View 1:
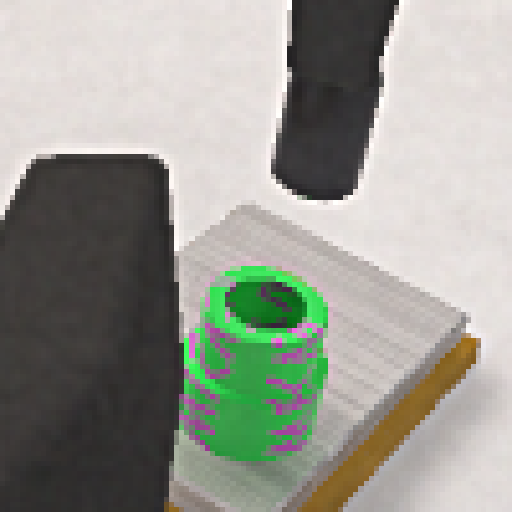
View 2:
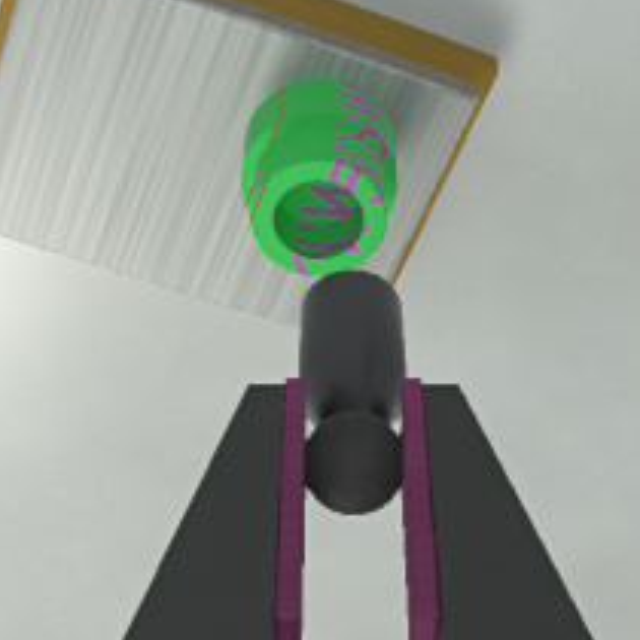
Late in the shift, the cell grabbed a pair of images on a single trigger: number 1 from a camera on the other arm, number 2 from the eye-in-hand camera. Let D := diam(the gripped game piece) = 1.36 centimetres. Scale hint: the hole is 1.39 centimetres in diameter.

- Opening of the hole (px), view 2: (318, 220)
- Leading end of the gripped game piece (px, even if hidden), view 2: (351, 310)
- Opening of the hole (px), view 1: (266, 304)

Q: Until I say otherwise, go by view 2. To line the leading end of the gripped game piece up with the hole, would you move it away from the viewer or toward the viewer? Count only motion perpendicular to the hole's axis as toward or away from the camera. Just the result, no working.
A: Away

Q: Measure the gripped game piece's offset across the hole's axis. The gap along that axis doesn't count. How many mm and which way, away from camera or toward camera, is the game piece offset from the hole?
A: 3 mm toward the camera.
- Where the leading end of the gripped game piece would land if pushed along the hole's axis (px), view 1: (281, 326)
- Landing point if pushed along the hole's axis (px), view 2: (349, 200)
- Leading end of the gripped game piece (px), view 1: (314, 176)
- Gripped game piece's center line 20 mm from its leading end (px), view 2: (353, 402)
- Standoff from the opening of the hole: 30 mm
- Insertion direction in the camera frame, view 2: [0.00, -0.62, 0.78]

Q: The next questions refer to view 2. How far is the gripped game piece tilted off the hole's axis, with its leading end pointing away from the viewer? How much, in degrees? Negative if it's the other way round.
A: 0
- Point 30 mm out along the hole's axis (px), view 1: (298, 153)

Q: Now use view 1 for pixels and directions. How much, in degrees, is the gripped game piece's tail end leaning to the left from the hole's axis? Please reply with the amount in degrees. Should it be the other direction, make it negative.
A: 0
